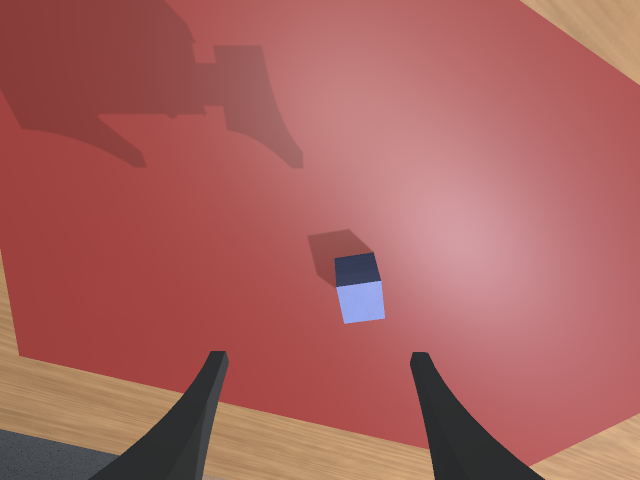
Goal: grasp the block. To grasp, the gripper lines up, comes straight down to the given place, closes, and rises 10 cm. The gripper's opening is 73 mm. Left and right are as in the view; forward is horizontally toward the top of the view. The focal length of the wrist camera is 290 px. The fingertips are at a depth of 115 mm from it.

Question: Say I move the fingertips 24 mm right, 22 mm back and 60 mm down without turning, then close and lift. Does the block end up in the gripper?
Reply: Yes.
